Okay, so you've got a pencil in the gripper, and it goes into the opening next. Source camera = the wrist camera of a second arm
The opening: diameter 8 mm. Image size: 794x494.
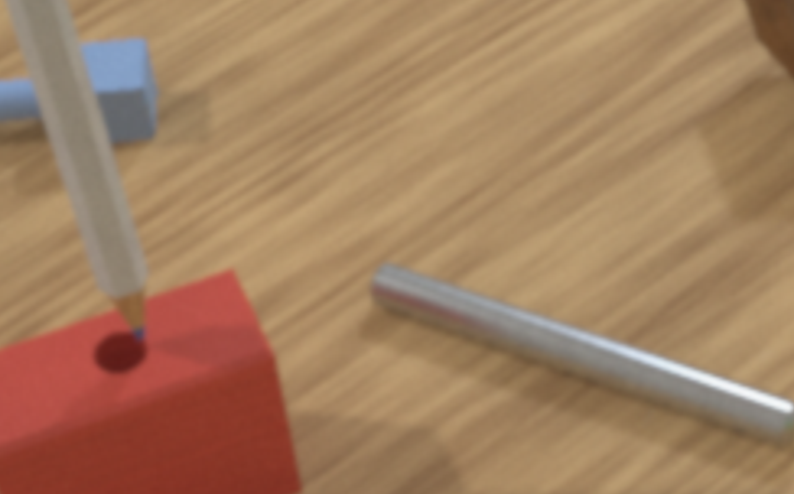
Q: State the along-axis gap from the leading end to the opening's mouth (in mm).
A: 1.5 mm

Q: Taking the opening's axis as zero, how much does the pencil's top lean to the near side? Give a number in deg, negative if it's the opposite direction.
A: -9

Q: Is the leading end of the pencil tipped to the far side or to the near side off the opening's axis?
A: near side

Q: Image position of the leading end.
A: (141, 338)

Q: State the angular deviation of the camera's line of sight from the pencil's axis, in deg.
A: 51°

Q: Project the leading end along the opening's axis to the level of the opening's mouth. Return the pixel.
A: (143, 344)

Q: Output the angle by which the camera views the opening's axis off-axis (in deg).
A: 41°

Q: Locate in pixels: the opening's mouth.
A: (120, 352)

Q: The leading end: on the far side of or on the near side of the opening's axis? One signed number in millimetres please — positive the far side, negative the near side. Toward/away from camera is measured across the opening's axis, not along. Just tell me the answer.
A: 0.3
